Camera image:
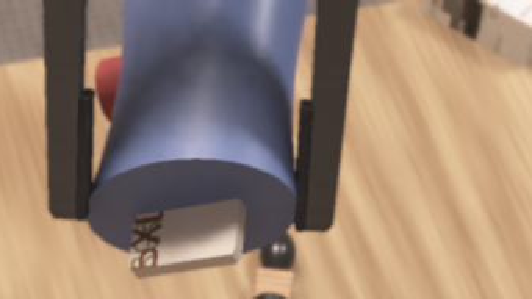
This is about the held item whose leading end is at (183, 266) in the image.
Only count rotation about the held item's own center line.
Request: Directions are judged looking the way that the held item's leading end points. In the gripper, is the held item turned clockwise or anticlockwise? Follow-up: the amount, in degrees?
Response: clockwise, 23 deg
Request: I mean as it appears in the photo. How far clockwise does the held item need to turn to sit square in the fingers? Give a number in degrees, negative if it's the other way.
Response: 23
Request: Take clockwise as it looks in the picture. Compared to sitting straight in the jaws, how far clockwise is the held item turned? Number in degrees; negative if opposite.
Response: -23
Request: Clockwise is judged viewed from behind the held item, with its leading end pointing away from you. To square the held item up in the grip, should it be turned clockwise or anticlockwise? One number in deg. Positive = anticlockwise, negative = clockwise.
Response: 23
